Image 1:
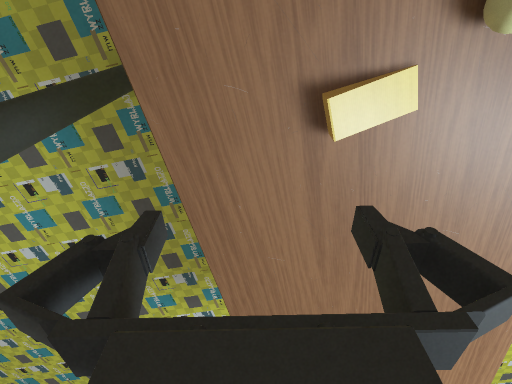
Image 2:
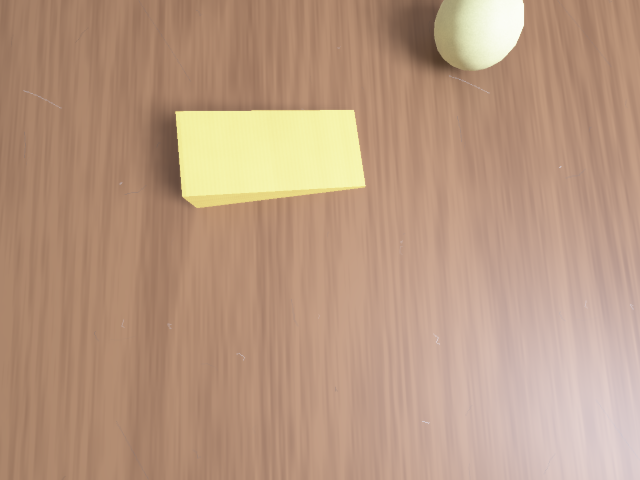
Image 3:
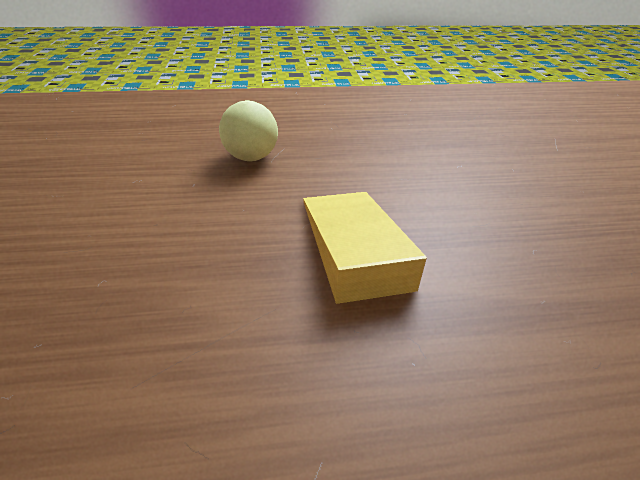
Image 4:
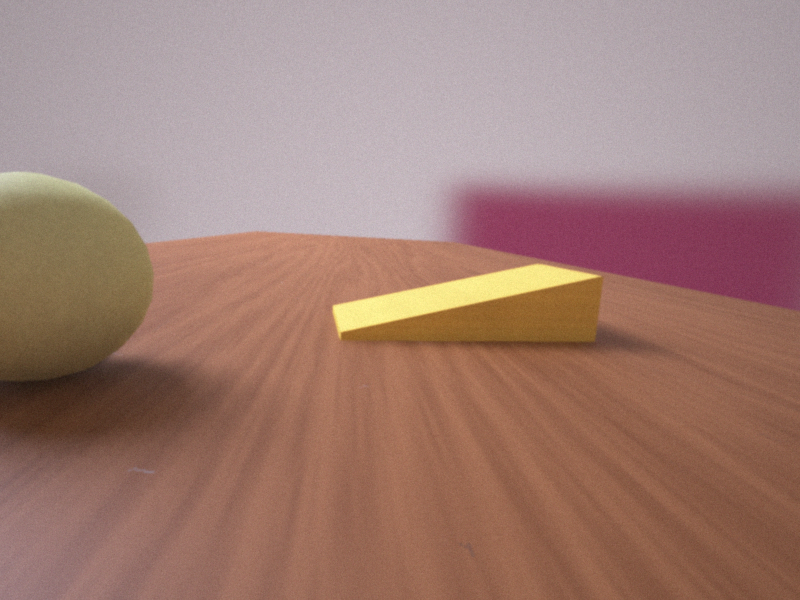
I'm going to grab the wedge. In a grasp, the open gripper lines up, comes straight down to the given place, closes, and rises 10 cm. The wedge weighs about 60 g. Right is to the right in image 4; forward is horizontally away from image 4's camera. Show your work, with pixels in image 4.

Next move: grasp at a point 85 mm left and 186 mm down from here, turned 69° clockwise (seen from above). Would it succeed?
Open fingertips: [500, 279] and [648, 319]
Their height above the table: 16 mm
Way in: clear.
The fingers overlap it by 9 mm from their tips.
Width at the pads: 49 mm
Once gripped, the pads press on it about 5° from head-on.
Weight: about 60 g
Center of mass: [486, 306], 24 mm horizontally from the middle of where it's gripped
The pads can hold that.
Answer: Yes
